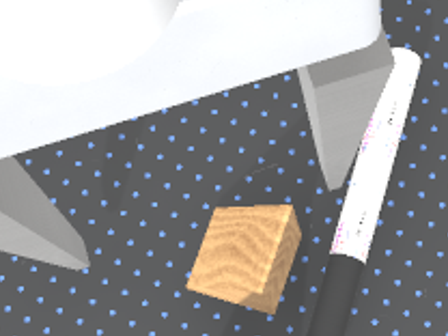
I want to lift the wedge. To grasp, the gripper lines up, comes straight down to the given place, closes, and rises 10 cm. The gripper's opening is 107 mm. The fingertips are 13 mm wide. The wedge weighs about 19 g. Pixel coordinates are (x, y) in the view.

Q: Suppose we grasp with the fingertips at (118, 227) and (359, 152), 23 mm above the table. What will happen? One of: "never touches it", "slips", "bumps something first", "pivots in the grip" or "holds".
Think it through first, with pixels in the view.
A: Way in: clear.
Between the pads: nothing. They close 4 mm to the side of it.
Answer: never touches it
